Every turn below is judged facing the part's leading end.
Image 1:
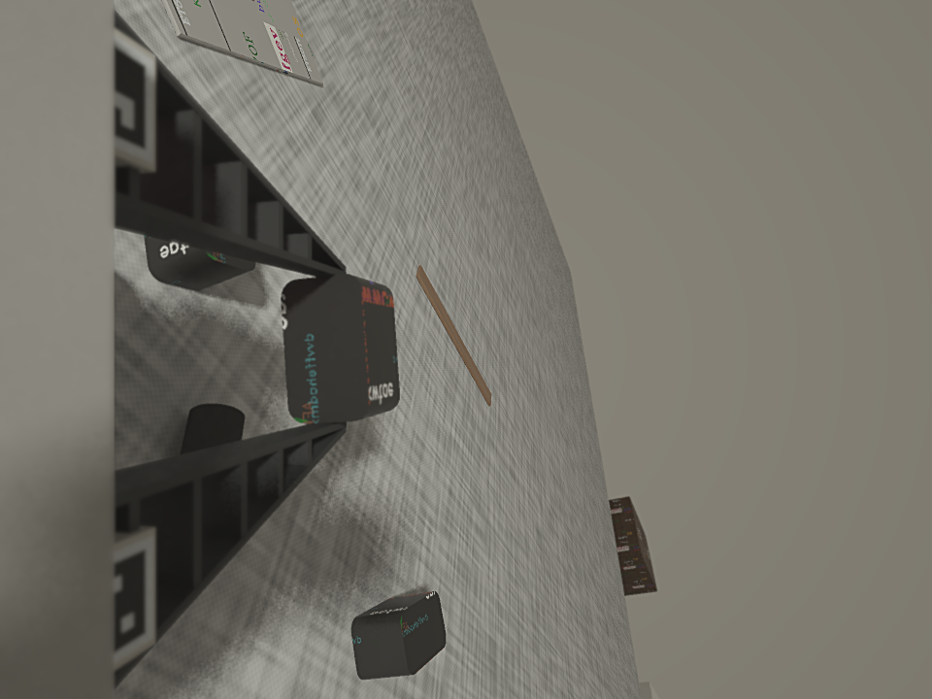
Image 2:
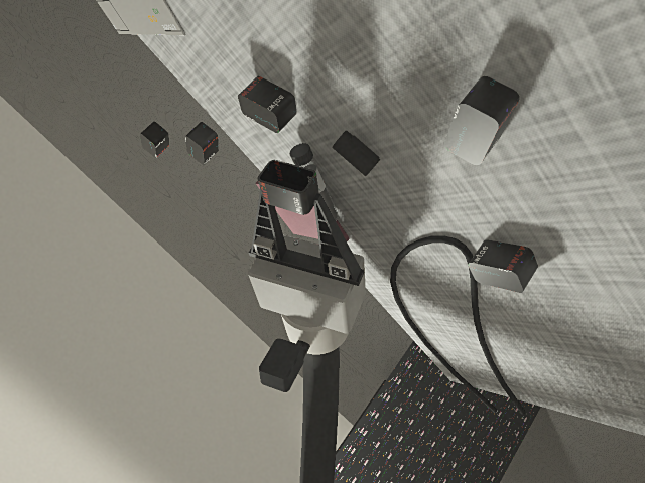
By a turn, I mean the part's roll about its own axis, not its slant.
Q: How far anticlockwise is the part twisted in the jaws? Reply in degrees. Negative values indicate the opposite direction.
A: -4.2
